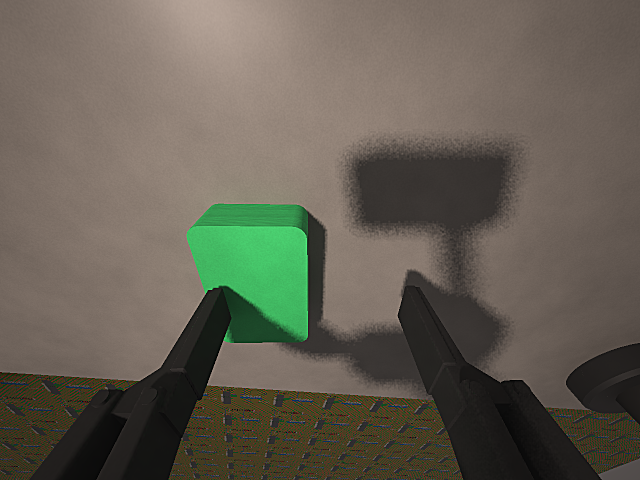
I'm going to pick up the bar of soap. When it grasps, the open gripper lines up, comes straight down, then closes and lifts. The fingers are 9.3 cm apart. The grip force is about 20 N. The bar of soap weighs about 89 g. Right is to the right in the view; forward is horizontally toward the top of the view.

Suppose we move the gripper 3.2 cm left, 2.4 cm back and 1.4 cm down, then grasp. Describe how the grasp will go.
It's held firmly, and lifts cleanly.
